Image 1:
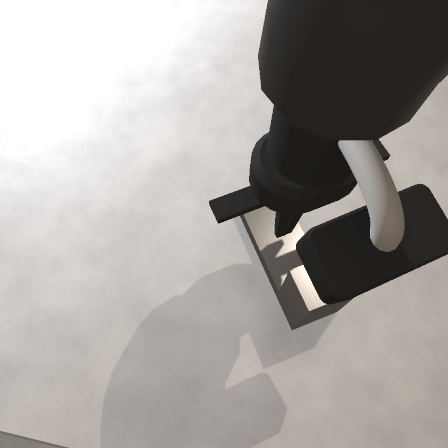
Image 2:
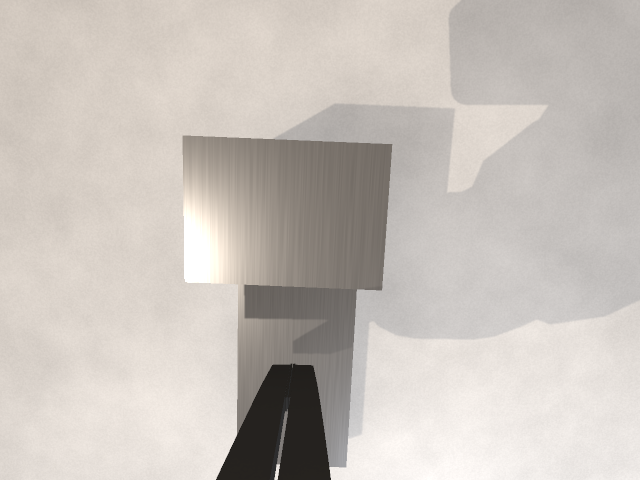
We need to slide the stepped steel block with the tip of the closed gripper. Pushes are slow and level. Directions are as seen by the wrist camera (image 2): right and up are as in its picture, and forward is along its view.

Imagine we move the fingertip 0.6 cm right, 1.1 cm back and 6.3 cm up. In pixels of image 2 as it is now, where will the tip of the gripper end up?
[307, 189]

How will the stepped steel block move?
It slides along with almost no turn.
